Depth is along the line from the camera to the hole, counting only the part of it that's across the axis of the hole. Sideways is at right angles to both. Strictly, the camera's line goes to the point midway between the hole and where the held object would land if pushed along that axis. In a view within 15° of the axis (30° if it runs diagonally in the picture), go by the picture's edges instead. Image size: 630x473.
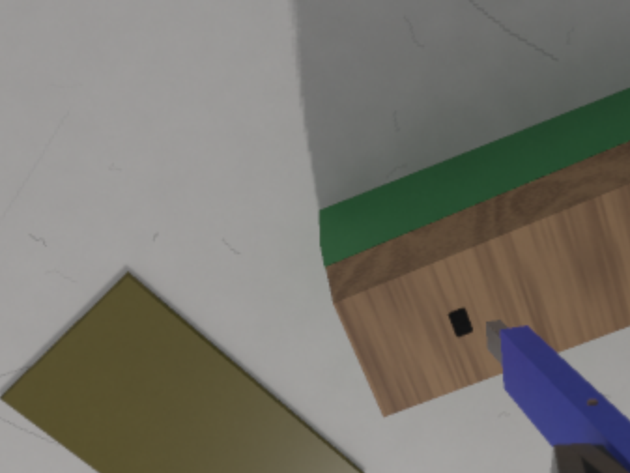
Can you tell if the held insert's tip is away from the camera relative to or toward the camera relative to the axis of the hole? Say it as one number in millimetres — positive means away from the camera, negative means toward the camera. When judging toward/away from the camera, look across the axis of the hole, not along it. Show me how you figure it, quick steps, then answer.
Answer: Tip at [493, 334], hole at [460, 322]
Gap along the axis ≈ 11.1 mm
Pushed straight in, it lands at [479, 303]
Its miss has a component of 9.9 px toward the camera
Scale that way ≈ 4.98 px/mm
Offset = 9.9 / 4.98 = 2.0 mm
Answer: -2.0

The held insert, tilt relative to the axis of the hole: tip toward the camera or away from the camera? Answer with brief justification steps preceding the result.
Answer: Tip at [493, 334]
30 mm back along its center line: [550, 394]
If it were straight, that would be at [541, 438]
The difference has a component of 33.9 px toward the camera
At about 5.81 px/mm, that's 33.9 / 5.81 = 5.8 mm
Its tail end leans asin(5.8 / 30) = 11° that way, so its tip points away from the camera
Answer: away

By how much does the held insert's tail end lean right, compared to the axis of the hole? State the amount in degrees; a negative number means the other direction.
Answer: 6

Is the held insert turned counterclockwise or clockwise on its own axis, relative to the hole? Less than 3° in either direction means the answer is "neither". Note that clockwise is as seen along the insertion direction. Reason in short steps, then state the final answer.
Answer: Across its tip, its midline runs from [486, 335] to [501, 333]
Matched to the hole, that would run from [486, 337] to [501, 331]
So it's rolled about 16° clockwise
Answer: clockwise

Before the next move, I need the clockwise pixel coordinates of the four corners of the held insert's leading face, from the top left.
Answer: [485, 321], [500, 319], [502, 347], [487, 349]

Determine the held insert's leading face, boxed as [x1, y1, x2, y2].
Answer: [485, 319, 502, 349]

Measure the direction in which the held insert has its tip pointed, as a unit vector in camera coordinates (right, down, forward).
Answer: [0.00, -0.37, 0.93]

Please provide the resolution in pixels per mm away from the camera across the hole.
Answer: 4.9

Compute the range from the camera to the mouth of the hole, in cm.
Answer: 18.8 cm
